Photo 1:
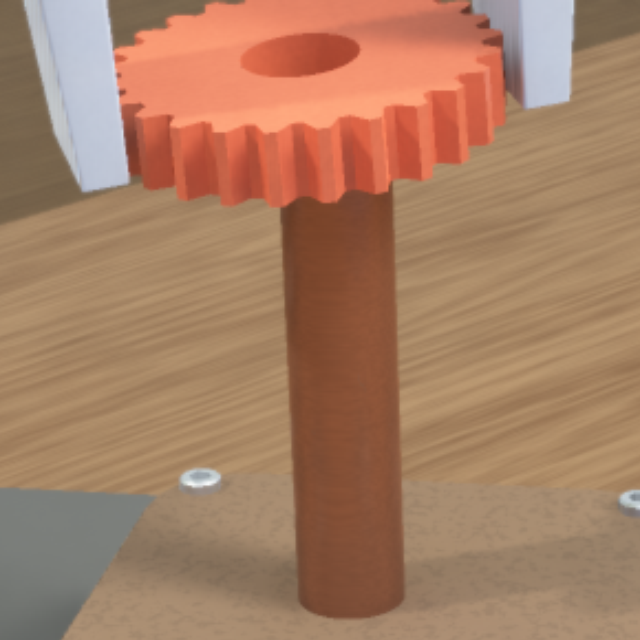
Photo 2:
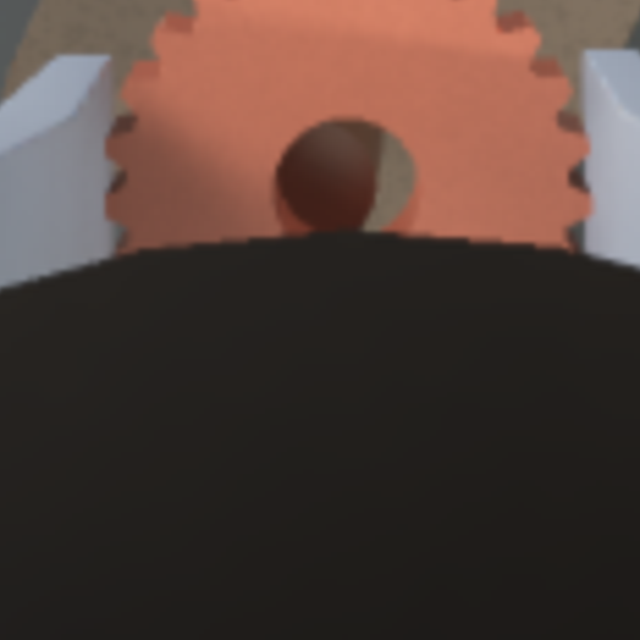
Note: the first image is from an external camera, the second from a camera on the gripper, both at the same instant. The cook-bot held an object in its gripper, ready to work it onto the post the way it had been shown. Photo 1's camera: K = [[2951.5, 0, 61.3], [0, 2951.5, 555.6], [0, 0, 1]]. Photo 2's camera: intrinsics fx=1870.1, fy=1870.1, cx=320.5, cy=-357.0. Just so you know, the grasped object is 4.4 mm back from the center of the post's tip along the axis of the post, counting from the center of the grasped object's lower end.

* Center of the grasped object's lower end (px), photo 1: (306, 125)
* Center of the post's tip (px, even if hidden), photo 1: (334, 153)
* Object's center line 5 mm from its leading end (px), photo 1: (302, 81)
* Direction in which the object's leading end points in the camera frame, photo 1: [0.13, 0.86, 0.49]
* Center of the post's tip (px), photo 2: (310, 184)
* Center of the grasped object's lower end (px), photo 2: (346, 167)
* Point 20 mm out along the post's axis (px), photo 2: (289, 270)
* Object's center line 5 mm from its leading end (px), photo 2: (346, 182)
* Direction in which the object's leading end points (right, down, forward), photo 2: [0.01, 0.02, 1.00]
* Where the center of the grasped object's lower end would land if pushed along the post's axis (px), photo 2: (349, 151)
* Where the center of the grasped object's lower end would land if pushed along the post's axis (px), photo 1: (308, 166)
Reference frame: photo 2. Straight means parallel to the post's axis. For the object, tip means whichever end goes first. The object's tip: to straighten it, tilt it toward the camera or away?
Toward, by 5°.
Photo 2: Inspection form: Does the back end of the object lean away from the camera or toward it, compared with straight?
The back end leans 5° toward the camera.
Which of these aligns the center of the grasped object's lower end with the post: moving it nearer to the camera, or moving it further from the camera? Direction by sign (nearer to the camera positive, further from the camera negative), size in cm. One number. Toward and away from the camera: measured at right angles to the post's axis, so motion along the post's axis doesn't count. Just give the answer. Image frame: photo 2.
-0.4
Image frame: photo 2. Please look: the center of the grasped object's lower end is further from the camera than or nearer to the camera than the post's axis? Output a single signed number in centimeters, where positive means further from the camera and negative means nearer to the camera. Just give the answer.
-0.4
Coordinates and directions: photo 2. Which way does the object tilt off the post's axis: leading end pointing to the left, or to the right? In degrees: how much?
Left, 3 degrees
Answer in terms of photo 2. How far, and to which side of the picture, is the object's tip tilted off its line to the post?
3° to the left
